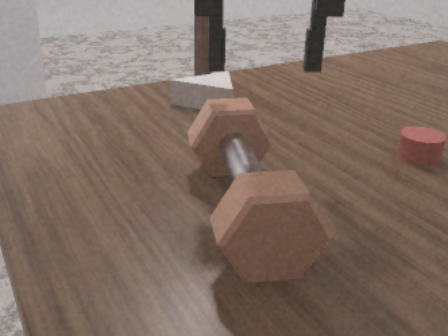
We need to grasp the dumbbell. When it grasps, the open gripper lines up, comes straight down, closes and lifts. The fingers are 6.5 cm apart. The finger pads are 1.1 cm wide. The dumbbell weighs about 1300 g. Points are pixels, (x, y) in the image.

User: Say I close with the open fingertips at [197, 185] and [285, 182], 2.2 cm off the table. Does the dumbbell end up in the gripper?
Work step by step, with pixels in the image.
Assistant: Way in: clear.
The fingers overlap it by 2.0 cm from their tips.
Width at the pads: 2.4 cm
Once gripped, the pads press on it head-on.
Weight: about 1300 g
Center of mass: [246, 174], 0.0 cm horizontally from the middle of where it's gripped
The pads can hold that.
Answer: Yes.
